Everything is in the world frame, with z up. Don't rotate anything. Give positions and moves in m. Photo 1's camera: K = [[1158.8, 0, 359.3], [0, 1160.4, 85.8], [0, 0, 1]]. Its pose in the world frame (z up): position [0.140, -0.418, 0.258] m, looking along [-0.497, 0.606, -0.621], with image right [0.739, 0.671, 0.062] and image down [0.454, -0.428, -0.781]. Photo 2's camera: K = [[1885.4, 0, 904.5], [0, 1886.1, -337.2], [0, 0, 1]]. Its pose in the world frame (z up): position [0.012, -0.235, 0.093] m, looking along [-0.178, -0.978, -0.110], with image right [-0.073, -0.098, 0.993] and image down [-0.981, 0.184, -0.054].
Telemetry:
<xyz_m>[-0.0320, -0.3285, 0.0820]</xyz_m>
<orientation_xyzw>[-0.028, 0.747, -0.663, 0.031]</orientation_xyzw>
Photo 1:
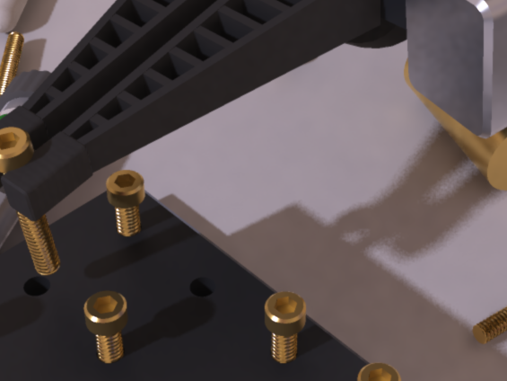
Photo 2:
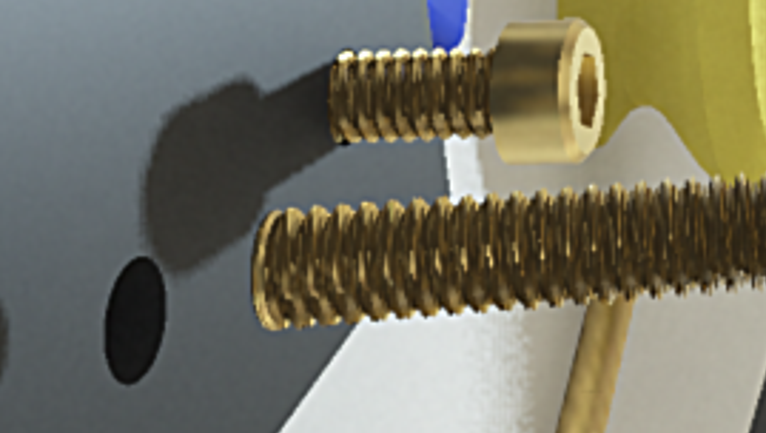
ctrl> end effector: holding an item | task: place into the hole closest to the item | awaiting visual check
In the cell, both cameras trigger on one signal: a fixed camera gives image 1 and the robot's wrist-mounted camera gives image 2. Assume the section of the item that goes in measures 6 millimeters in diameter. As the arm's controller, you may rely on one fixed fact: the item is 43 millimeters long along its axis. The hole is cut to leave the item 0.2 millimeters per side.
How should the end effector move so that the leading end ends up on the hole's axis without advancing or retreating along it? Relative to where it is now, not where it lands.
[-0.0036, -0.0018, 0.0000]
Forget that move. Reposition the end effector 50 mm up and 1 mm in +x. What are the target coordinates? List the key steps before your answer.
Now at [-0.0320, -0.3285, 0.0820]
Move by [0.0010, 0.0000, 0.0500]
x: -0.0320 + 0.0010 = -0.0310
y: -0.3285 + 0.0000 = -0.3285
z: 0.0820 + 0.0500 = 0.1320
Final answer: [-0.0310, -0.3285, 0.1320]
